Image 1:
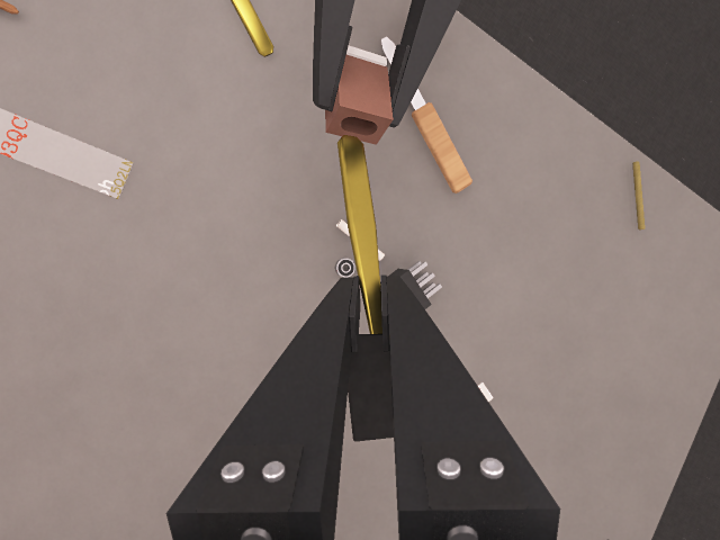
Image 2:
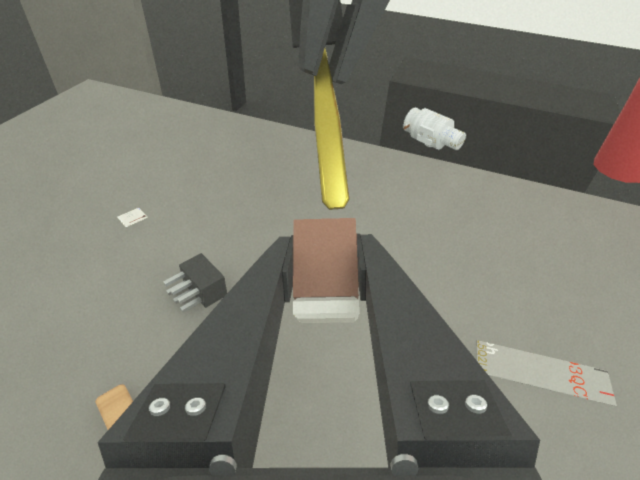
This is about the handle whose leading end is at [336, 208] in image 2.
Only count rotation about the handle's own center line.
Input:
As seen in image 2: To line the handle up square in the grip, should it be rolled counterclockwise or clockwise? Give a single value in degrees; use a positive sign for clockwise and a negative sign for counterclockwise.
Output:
25
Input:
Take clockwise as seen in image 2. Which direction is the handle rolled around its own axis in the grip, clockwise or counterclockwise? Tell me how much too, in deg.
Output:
counterclockwise, 25 degrees
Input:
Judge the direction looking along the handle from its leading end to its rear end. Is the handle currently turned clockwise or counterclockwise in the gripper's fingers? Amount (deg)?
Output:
counterclockwise, 25 degrees
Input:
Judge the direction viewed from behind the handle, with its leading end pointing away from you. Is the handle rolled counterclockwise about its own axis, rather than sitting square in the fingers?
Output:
no
